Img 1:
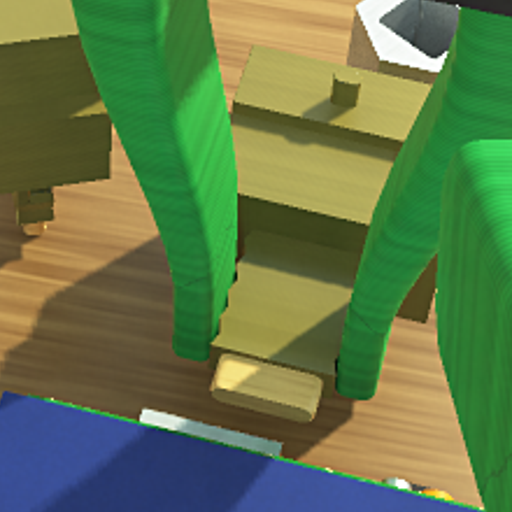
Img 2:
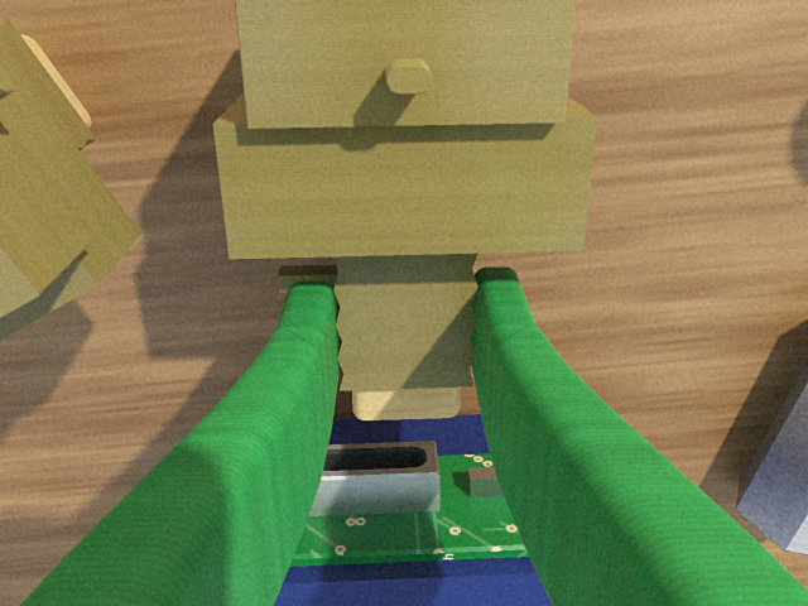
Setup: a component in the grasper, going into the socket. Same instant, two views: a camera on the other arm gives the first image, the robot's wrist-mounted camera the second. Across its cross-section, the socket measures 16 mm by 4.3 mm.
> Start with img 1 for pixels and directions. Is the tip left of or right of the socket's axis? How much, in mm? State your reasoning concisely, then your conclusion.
Tip at [261, 405], socket at [211, 439]
Gap along the axis ≈ 7.9 mm
Pushed straight in, it lands at [248, 450]
Its miss has a component of 38.9 px right
Scale that way ≈ 6.99 px/mm
Offset = 38.9 / 6.99 = 5.6 mm
Final answer: 5.6 mm right
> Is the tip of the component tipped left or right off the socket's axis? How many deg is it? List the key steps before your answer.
Tip at [261, 405]
50 mm back along its center line: [334, 156]
If it were straight, that would be at [331, 156]
The difference has a component of 2.3 px right
At about 6.08 px/mm, that's 2.3 / 6.08 = 0.4 mm
Its rear end leans asin(0.4 / 50) = 0° that way
Final answer: 0°
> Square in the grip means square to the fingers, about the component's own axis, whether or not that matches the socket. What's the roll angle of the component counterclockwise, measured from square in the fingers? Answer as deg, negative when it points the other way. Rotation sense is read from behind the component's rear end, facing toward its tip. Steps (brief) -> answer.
Across its tip, its midline runs from [212, 392] to [311, 418]
Square in the fingers, that would run from [212, 393] to [311, 417]
So it's rolled about 1° counterclockwise
Final answer: 1
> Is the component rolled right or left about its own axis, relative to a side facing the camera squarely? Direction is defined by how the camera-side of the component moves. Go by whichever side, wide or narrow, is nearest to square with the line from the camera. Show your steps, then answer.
Across its tip, its midline runs from [212, 392] to [311, 418]
Square to the camera, that would run from [212, 390] to [310, 419]
So it's rolled about 4° left
Final answer: left
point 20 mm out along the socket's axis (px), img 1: [244, 328]
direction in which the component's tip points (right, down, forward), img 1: [-0.26, 0.75, -0.61]
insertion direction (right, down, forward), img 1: [-0.25, 0.75, -0.61]
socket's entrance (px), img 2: [370, 458]
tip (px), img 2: [406, 411]
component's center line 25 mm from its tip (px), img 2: [404, 254]
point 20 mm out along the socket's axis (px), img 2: [365, 342]
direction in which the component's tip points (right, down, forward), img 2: [0.01, 0.90, 0.43]
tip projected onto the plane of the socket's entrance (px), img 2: [407, 455]
